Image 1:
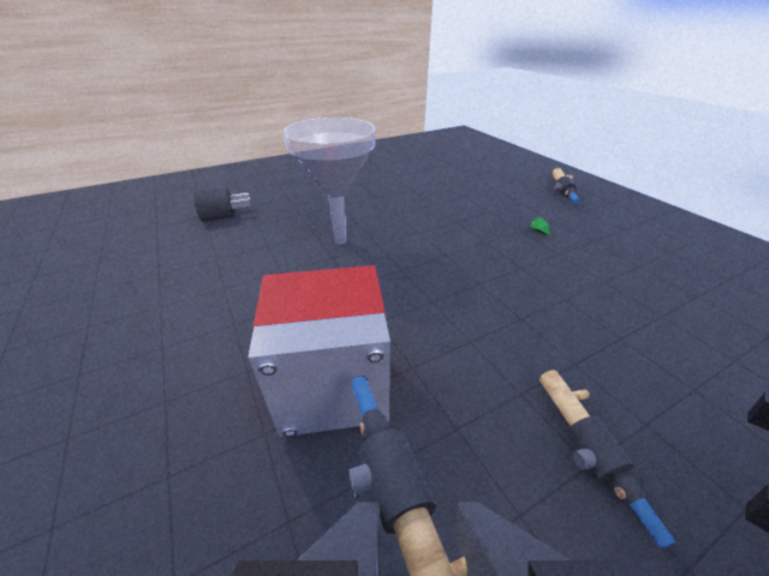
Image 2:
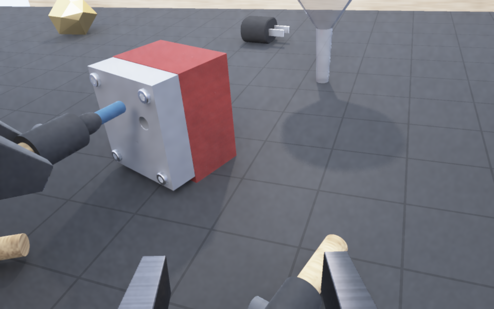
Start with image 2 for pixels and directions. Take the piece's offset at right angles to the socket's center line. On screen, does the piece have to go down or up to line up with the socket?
Down
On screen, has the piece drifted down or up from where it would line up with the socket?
Up
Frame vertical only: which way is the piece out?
Toward the top
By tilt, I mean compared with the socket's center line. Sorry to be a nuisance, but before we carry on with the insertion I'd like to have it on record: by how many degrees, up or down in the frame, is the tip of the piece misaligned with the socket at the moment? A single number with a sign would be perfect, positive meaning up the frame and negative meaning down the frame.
+3°
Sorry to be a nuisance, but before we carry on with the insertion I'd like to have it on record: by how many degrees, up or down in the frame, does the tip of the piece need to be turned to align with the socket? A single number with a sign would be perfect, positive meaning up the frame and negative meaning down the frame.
-3°
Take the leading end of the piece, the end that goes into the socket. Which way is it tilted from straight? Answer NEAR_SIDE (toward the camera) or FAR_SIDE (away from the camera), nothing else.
FAR_SIDE
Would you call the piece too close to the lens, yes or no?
Yes
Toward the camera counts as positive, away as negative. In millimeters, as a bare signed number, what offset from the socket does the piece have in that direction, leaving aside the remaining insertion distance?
5.0
